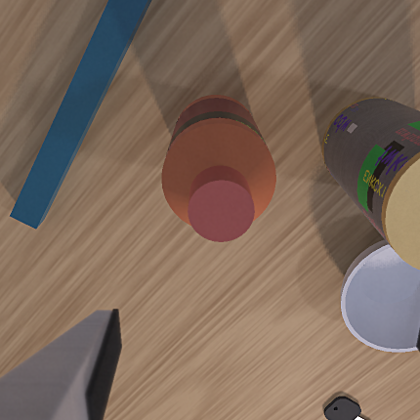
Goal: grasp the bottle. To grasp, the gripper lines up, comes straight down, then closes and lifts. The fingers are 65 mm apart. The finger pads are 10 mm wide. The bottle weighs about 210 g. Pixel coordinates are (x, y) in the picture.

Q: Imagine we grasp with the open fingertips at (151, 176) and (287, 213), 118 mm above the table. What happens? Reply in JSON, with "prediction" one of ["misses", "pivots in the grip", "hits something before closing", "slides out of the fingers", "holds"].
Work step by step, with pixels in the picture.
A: Way in: clear.
The fingers overlap it by 20 mm from their tips.
Width at the pads: 27 mm
Once gripped, the pads press on it head-on.
Weight: about 210 g
Center of mass: (217, 158), 0 mm horizontally from the middle of where it's gripped
The pads can hold that.
Answer: {"prediction": "holds"}
